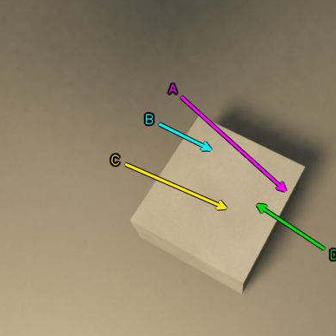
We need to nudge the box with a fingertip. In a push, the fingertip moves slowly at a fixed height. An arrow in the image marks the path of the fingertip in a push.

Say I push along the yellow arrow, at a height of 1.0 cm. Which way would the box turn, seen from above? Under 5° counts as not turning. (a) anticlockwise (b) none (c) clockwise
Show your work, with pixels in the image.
The push goes from (126, 164) to (225, 207).
In the image, it goes mostly right.
The center of mass is at (220, 202).
The push's line passes through the center of mass.
Pushing right, through the center of mass, slides it with almost no turn.
Answer: b
